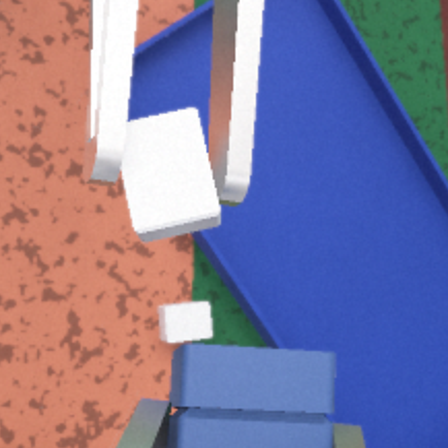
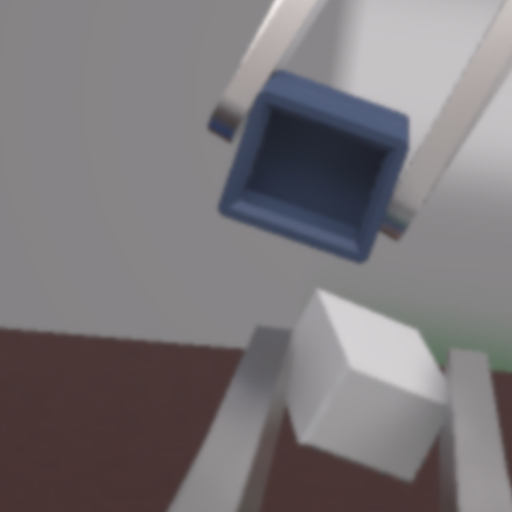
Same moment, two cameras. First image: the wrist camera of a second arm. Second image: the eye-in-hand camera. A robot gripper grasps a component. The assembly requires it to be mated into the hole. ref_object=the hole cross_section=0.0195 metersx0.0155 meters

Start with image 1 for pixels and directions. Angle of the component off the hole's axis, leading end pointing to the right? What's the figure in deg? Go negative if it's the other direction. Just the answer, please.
16
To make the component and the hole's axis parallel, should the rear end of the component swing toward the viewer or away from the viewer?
Away
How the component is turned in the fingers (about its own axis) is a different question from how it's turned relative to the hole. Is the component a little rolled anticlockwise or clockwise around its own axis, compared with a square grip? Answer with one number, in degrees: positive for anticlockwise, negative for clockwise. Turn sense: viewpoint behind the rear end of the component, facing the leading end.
-23
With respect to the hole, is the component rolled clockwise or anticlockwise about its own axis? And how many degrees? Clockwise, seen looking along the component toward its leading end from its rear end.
9° clockwise
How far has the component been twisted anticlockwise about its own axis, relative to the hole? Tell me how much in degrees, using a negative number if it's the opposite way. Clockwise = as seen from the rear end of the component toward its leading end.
-9
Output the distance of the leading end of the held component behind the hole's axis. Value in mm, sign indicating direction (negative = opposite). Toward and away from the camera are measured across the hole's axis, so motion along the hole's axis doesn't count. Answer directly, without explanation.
13
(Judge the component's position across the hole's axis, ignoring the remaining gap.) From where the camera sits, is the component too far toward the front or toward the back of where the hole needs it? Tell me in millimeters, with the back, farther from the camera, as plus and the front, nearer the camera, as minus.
+13 mm
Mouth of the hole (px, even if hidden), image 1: (250, 352)
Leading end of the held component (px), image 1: (180, 229)
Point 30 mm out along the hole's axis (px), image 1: (258, 184)
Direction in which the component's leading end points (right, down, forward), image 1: [0.23, 0.96, -0.14]
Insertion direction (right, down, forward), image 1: [-0.04, 0.98, -0.20]
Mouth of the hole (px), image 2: (312, 178)
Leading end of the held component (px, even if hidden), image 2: (345, 345)
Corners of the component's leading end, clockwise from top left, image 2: (318, 292), (408, 330), (372, 395), (280, 359)
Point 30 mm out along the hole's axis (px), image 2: (292, 233)
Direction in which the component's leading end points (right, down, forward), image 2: [-0.26, -0.26, 0.93]
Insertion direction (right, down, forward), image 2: [0.01, -0.17, 0.99]
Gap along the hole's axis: 24 mm
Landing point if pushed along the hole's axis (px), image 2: (354, 288)
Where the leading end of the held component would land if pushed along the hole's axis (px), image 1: (172, 354)
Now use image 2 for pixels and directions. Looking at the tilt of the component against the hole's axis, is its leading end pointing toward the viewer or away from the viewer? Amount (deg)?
2° toward
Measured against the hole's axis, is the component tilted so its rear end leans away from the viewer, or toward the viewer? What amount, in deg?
2° away
